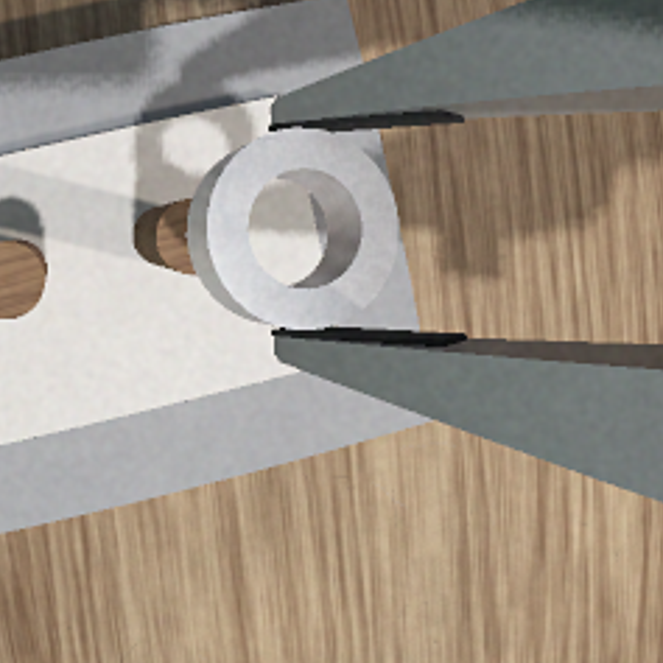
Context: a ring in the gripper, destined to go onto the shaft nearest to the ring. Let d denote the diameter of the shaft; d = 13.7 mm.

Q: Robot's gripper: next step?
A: Swing the ring's rear end 3 degrees left and 2 degrees down in the image, pivoting on its leading end. Shift the ring 5.7 mm left and 0.8 mm down in the image. Then guide it straight on.
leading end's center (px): [276, 232]
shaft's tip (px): [194, 236]
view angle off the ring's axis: 17 degrees
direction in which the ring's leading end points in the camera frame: [-0.16, 0.00, 0.99]

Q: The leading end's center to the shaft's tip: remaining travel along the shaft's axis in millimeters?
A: Can't tell exactly from nearly end-on: about 27 to 44 mm. A look from the side would help.
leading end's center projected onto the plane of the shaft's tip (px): [225, 232]
